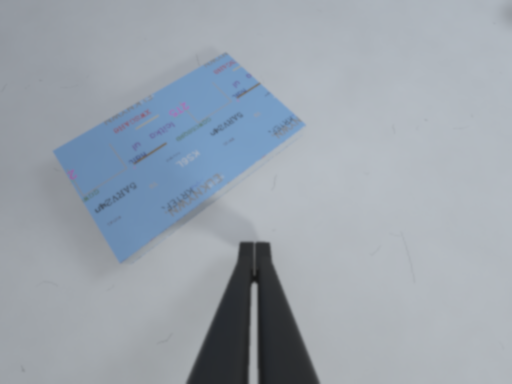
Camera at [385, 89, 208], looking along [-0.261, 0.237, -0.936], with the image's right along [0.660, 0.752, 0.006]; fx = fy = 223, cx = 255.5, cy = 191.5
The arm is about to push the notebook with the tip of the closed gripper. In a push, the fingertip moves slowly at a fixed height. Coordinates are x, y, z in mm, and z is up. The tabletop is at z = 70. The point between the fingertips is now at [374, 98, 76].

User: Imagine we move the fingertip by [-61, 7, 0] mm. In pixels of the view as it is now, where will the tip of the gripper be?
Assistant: [201, 169]

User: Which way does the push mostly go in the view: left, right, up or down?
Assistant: up

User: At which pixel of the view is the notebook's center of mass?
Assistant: [185, 142]

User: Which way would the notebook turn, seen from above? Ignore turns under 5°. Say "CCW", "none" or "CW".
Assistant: none
